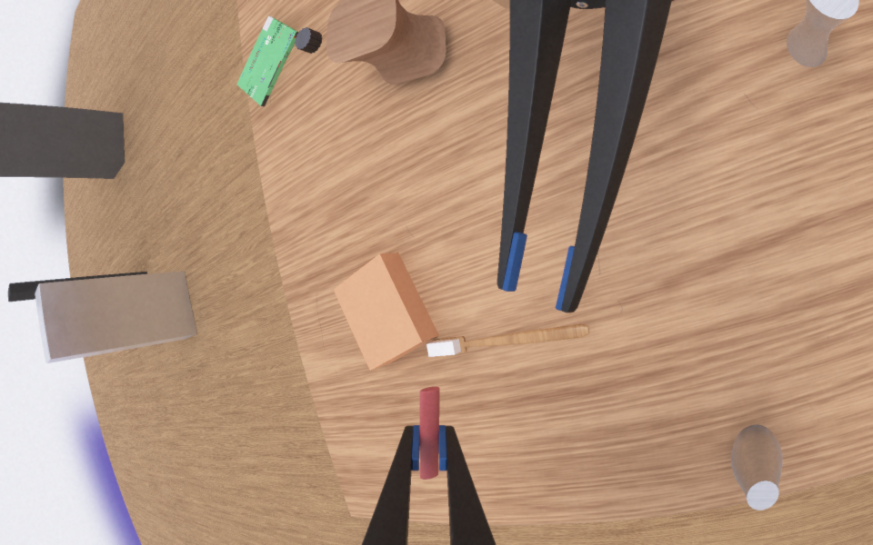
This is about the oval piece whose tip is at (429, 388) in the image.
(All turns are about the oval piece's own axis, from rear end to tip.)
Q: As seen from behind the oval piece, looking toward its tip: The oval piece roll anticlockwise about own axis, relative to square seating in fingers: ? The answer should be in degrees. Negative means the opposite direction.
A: -25

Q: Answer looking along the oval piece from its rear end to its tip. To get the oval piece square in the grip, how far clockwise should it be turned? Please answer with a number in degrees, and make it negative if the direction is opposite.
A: -25
